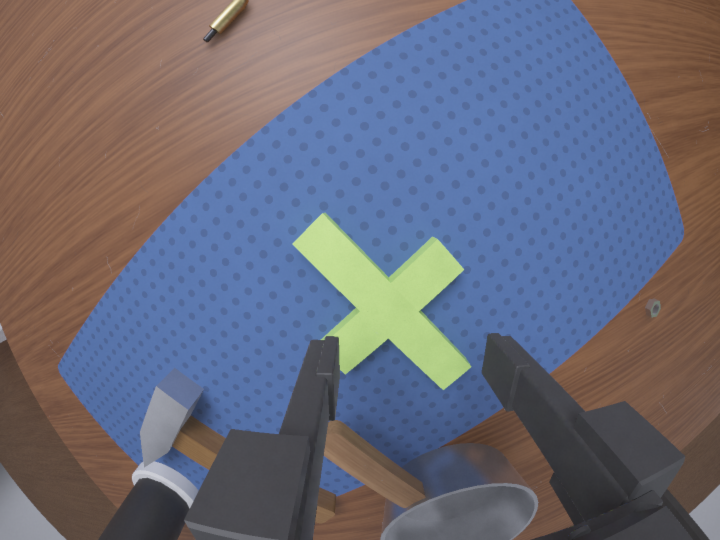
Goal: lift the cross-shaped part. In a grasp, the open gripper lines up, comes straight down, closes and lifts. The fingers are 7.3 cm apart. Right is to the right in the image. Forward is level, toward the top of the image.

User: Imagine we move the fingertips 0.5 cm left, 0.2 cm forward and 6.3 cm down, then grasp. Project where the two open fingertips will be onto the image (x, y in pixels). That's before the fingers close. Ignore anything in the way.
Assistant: (337, 310) and (444, 310)

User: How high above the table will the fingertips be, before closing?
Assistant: 0.9 cm

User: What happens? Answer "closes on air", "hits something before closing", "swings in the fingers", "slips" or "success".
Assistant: success

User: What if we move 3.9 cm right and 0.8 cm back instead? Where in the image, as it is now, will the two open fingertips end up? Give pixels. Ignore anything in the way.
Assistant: (417, 370) and (544, 360)

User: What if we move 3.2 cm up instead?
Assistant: (334, 395) and (509, 387)
